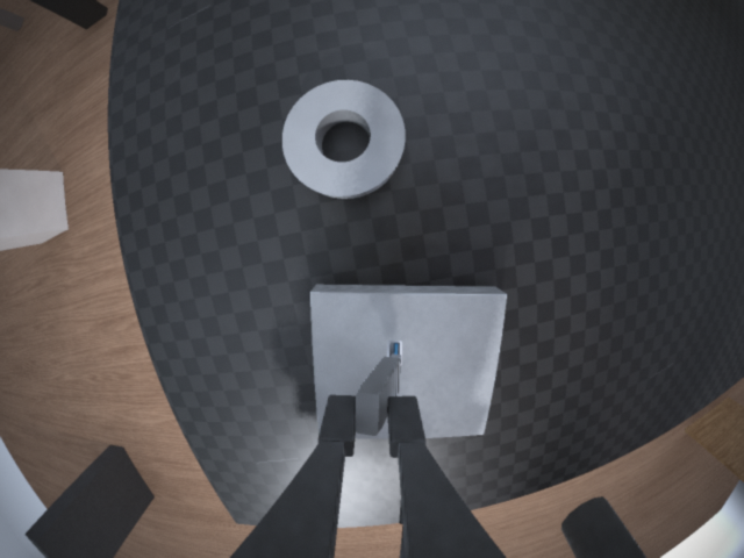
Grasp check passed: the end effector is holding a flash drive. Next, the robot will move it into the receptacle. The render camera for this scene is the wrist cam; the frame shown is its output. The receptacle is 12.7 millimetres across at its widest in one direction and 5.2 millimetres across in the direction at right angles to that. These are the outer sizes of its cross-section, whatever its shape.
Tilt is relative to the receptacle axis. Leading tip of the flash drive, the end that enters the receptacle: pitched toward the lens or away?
Away
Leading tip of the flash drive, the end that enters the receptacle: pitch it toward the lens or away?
Toward the lens
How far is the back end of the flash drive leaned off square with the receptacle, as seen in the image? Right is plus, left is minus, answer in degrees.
-12°
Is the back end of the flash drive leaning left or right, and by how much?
Left, 12°
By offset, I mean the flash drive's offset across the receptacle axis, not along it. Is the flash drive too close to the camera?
No.
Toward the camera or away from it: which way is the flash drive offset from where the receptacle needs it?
Away
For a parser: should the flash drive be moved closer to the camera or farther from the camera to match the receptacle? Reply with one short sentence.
It should be moved closer to the camera.
